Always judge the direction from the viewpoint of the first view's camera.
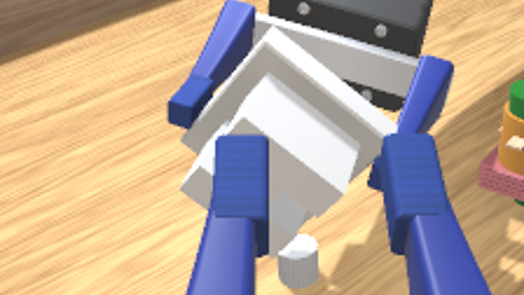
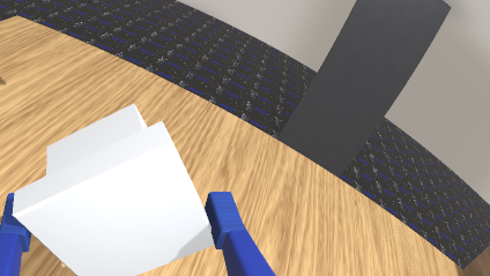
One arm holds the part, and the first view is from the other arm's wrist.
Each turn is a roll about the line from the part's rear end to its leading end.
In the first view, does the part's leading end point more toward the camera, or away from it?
Toward
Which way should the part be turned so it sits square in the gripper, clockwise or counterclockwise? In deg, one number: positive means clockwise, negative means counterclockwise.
-28
